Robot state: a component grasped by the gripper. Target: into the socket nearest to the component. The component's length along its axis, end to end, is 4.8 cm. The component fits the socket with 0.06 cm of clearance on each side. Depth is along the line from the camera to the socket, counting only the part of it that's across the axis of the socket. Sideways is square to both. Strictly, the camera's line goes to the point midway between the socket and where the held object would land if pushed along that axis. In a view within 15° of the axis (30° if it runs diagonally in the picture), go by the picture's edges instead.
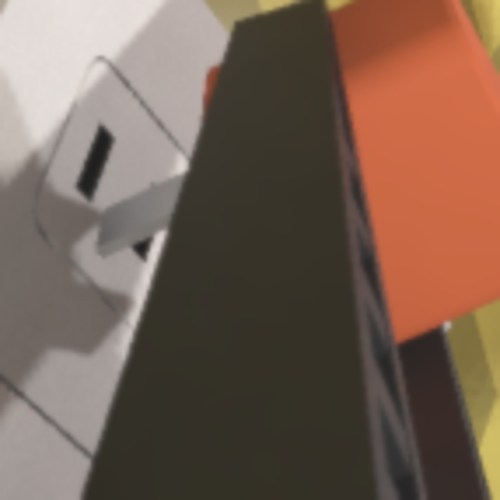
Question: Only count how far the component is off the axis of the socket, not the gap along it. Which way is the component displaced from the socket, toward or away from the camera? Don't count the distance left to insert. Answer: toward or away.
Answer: toward

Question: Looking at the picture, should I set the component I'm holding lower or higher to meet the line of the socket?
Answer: higher

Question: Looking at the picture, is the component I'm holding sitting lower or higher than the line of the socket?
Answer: lower

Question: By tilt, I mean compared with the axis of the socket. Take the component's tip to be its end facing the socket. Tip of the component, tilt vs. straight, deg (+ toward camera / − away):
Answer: 13°

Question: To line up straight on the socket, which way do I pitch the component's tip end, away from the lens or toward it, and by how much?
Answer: Away from the lens, 13°

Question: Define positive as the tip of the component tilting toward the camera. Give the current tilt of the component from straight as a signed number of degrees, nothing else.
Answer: 13

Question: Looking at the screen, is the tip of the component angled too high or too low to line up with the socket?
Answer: Too low

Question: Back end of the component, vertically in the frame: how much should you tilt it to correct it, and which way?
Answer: 21°, down

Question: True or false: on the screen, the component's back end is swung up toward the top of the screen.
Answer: True

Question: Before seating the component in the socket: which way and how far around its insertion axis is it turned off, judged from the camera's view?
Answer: clockwise 16°

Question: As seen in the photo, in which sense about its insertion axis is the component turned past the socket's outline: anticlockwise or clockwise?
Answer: clockwise
